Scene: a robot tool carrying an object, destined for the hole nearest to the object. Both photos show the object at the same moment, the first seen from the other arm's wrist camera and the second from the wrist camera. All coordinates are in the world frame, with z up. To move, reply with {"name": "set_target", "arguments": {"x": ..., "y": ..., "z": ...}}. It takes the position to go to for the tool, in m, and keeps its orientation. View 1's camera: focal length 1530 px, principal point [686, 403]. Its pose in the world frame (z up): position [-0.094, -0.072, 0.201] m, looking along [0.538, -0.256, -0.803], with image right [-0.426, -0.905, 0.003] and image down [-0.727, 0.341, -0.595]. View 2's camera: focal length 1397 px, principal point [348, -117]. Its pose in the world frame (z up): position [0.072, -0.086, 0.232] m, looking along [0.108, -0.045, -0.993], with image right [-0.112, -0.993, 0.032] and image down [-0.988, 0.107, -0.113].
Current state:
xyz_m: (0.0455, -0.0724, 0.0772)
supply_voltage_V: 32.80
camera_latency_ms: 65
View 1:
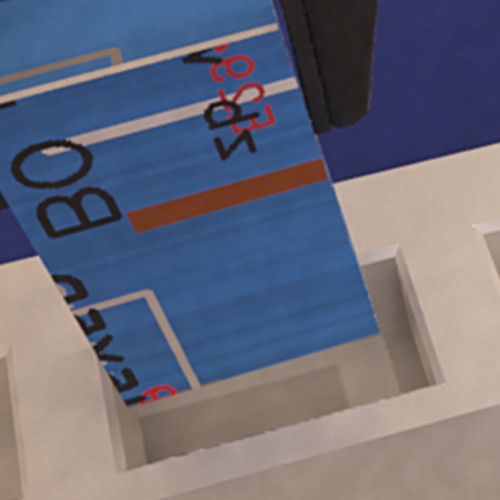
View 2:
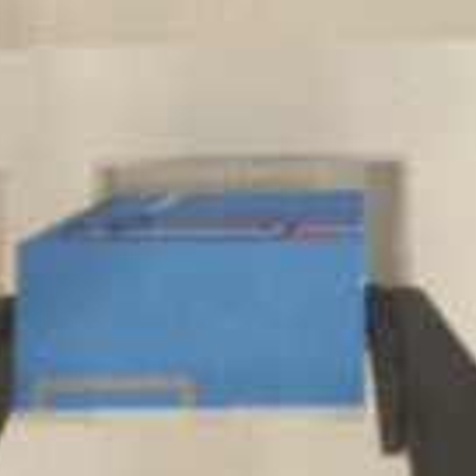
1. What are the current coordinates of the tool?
(0.0455, -0.0724, 0.0772)
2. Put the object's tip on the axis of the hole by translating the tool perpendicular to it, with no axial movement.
{"name": "set_target", "arguments": {"x": 0.0445, "y": -0.0738, "z": 0.0772}}
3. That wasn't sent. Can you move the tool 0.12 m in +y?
{"name": "set_target", "arguments": {"x": 0.0455, "y": 0.0476, "z": 0.0772}}
